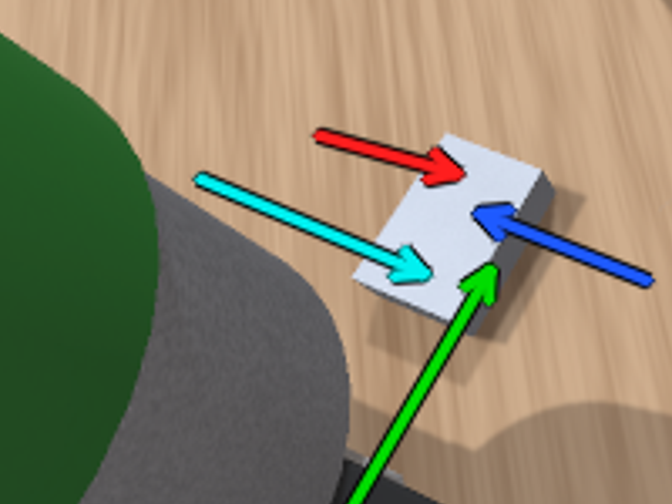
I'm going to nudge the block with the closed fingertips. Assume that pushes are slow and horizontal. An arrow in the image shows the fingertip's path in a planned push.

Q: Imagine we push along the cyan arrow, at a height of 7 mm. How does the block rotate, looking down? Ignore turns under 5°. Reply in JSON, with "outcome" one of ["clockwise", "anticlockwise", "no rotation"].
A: {"outcome": "anticlockwise"}
